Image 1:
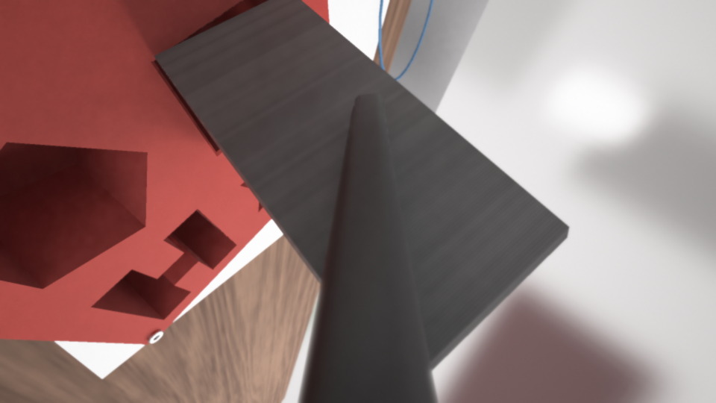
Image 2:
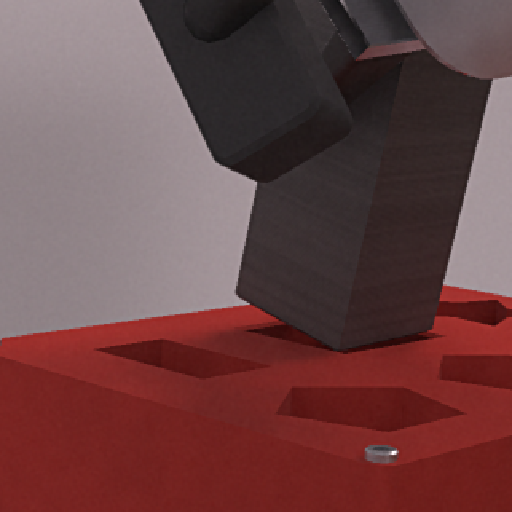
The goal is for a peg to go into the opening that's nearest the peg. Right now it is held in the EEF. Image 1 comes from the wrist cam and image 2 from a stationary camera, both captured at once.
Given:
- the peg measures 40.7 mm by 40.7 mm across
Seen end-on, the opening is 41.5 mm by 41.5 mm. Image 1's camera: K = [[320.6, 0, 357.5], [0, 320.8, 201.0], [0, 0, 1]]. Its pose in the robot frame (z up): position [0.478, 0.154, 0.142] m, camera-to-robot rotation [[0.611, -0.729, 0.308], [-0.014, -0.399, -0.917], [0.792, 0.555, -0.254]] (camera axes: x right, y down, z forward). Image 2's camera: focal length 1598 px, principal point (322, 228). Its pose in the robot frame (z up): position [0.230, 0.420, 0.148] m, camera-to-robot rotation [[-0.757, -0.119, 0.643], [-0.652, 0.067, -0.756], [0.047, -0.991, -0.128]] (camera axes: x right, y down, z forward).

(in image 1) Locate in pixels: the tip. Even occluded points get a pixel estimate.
(248, 78)
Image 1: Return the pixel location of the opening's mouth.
(241, 78)
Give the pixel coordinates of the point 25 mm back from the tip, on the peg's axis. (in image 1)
(291, 125)
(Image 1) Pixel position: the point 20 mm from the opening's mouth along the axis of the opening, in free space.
(284, 106)
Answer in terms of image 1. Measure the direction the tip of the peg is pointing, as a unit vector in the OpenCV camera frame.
[-0.63, -0.70, 0.35]
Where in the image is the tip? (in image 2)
(333, 315)
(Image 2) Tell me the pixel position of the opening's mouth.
(339, 331)
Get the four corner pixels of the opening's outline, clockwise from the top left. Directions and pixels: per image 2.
(237, 327), (335, 313), (441, 335), (344, 353)
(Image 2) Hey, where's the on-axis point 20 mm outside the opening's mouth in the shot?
(343, 263)
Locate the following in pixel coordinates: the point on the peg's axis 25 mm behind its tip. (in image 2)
(351, 233)
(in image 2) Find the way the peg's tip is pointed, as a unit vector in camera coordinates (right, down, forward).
[-0.20, 0.93, 0.30]
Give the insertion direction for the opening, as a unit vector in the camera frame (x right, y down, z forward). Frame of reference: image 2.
[-0.05, 0.99, 0.13]
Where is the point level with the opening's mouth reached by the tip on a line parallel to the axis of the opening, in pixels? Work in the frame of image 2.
(332, 333)
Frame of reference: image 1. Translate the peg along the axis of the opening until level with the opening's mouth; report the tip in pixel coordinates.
(237, 70)
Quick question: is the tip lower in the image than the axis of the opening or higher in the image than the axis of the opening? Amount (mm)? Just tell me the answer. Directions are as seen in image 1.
1 mm higher
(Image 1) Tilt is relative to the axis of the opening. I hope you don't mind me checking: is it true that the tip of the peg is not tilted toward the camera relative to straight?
Yes
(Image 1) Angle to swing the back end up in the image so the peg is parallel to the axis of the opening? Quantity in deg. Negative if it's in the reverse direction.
11.2
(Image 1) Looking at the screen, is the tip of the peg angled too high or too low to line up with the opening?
Too high
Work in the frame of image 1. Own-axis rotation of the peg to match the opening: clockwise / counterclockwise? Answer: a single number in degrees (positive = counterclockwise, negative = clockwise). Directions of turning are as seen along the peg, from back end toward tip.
-1.1
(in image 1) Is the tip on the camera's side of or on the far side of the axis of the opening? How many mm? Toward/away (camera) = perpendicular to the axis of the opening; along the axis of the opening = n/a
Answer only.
3 mm to the camera's side
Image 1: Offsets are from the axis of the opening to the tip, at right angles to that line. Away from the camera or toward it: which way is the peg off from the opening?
toward
